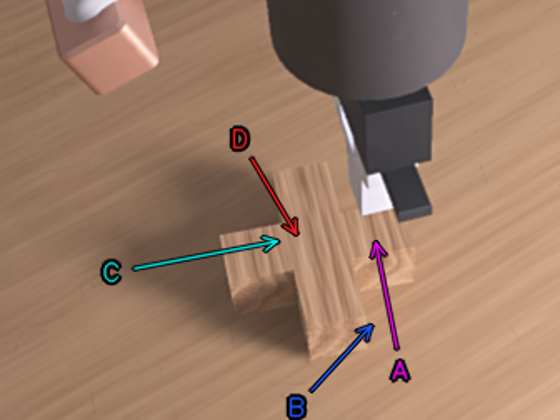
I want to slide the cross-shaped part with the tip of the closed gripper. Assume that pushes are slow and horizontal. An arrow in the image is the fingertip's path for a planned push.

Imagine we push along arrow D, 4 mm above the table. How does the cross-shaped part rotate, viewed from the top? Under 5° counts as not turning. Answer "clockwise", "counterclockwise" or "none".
none

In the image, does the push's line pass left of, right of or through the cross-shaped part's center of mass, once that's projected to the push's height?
Through it

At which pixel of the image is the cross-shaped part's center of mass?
(318, 258)

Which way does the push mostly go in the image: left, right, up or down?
down
